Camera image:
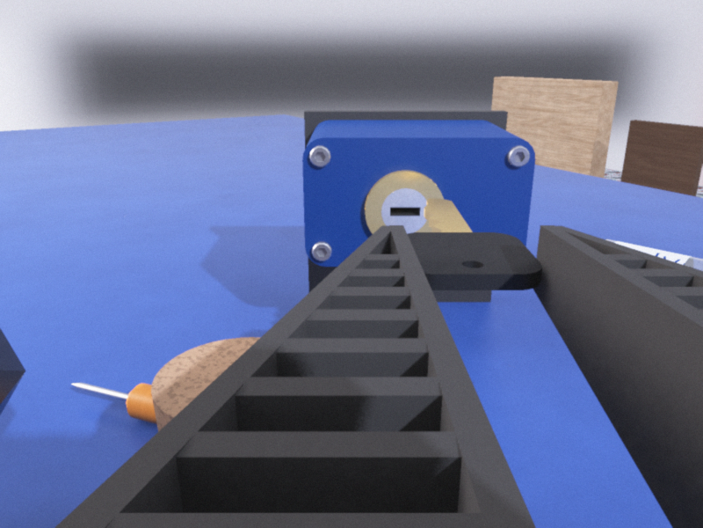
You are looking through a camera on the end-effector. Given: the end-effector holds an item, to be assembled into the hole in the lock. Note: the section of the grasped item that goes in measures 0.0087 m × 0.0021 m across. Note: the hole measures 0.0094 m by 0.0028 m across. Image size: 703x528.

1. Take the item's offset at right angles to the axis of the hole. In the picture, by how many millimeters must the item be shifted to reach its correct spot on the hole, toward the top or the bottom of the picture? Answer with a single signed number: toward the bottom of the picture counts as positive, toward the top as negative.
+8 mm
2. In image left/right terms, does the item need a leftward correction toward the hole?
Yes
